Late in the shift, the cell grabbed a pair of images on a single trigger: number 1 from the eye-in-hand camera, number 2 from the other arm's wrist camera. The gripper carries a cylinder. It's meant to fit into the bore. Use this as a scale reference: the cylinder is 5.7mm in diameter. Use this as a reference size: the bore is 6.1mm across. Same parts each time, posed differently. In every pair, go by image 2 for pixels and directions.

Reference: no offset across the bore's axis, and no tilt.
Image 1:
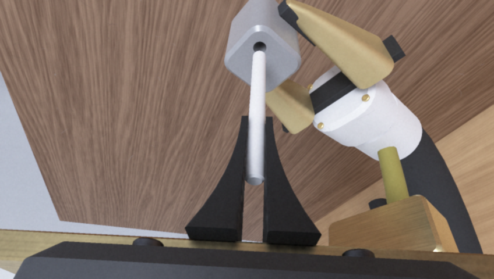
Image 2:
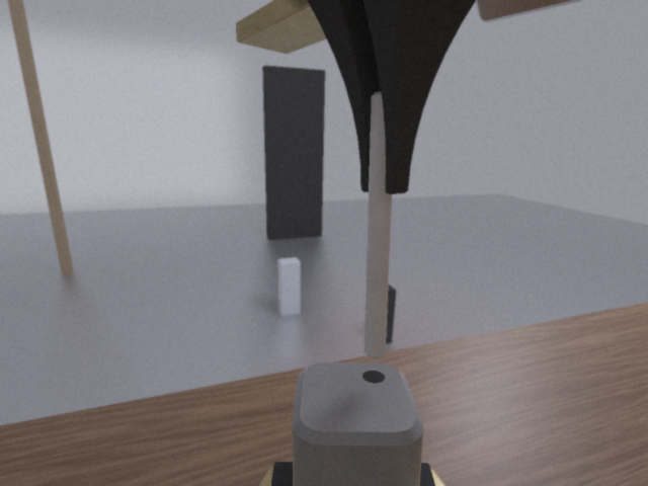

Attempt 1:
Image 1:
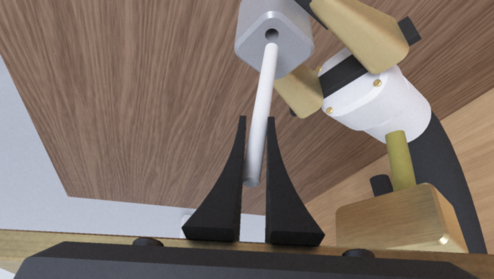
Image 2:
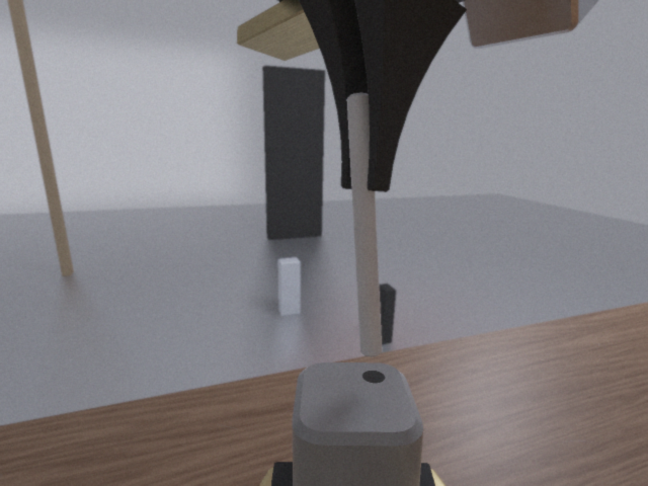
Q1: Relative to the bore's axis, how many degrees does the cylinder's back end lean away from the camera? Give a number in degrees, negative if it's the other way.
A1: 4

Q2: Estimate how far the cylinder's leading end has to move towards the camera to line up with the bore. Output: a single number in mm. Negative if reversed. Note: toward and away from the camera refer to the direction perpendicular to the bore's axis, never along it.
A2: -1.1

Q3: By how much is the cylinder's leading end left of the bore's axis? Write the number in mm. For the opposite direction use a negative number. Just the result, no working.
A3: 0.8

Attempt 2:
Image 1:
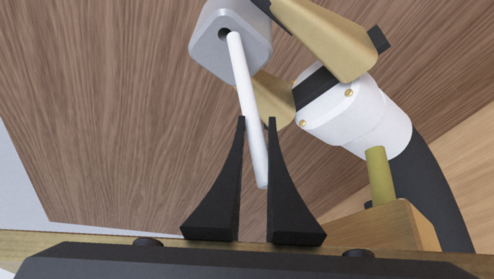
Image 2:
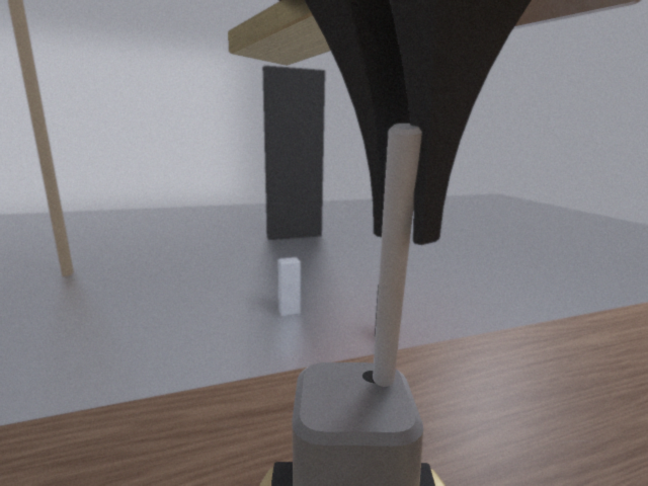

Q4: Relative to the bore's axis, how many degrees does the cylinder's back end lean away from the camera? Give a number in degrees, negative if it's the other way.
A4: -19

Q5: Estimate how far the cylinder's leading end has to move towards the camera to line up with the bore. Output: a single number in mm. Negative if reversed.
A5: -2.2

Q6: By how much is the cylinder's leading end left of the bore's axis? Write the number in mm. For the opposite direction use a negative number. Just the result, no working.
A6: -2.6

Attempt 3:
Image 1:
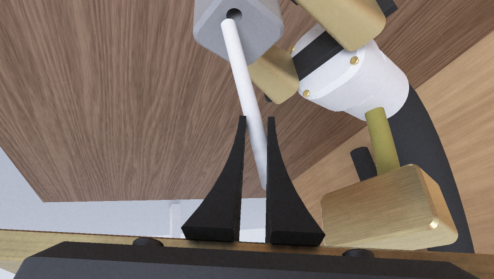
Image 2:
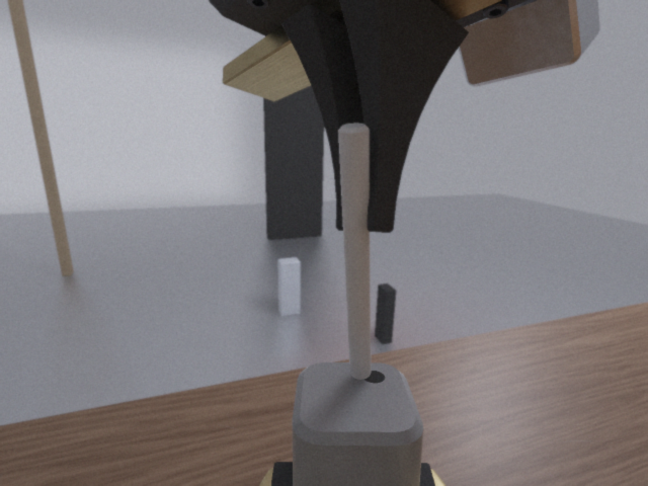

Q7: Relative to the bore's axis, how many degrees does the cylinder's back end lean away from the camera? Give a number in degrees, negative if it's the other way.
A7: -17

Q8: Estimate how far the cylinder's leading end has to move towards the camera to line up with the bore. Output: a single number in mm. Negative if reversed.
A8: 0.0

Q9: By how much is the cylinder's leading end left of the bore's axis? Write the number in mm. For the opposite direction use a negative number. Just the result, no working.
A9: 3.5

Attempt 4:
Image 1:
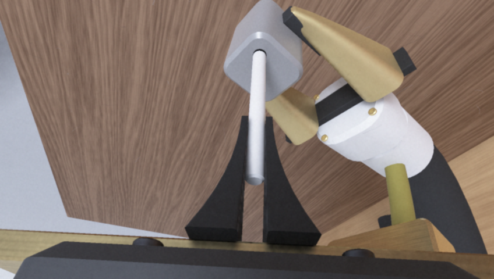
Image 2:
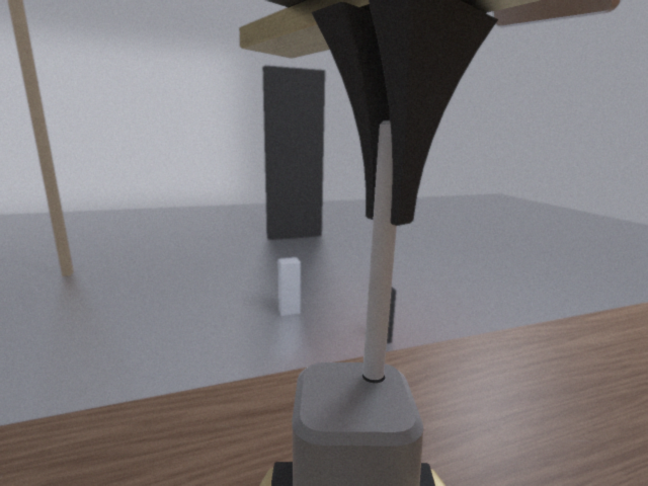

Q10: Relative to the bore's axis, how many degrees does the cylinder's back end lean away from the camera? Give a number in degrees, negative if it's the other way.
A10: -4

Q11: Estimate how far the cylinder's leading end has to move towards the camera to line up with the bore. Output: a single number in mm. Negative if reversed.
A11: 0.0

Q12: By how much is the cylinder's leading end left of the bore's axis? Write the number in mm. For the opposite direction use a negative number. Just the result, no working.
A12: 0.2

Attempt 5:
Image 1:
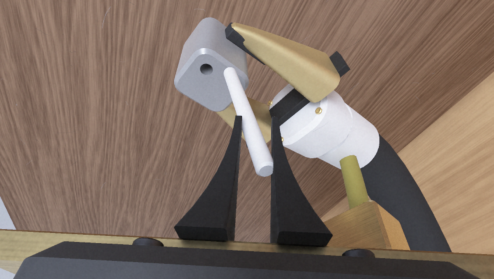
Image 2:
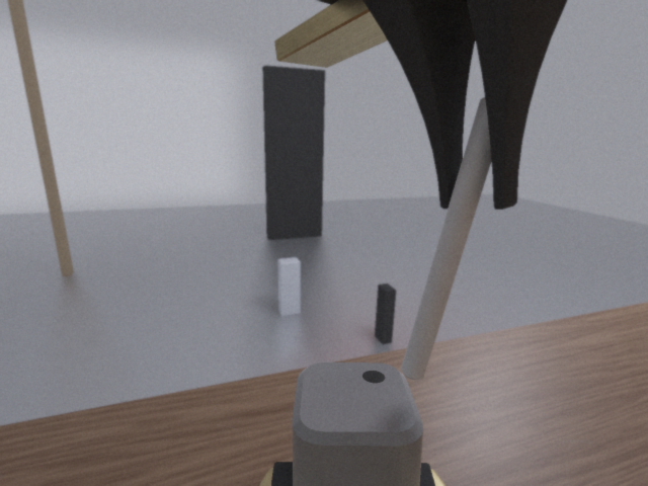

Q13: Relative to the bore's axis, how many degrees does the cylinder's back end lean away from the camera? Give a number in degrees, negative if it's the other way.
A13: -1

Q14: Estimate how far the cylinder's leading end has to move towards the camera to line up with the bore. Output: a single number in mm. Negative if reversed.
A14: -5.8

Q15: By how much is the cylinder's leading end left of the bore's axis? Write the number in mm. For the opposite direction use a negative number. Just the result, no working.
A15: -9.6
